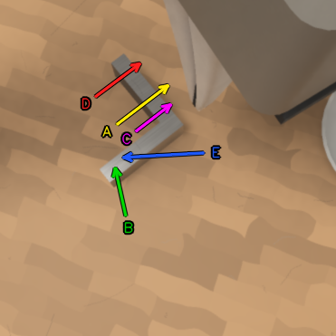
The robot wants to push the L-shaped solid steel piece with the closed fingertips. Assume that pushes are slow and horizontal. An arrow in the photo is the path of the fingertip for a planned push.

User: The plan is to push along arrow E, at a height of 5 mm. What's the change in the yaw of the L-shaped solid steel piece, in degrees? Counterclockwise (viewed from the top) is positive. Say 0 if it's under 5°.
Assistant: -22
